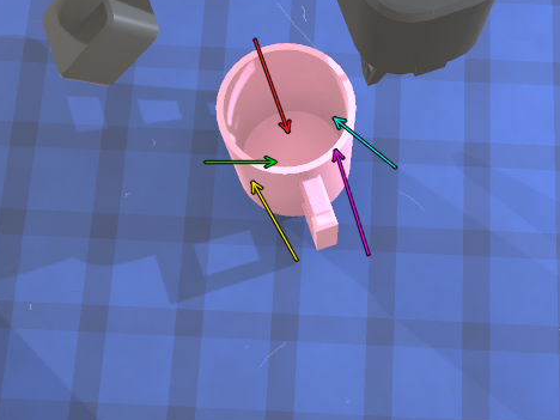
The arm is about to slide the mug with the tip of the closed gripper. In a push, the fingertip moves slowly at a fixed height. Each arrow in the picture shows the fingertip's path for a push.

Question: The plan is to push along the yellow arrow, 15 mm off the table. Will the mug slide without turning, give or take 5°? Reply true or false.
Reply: false
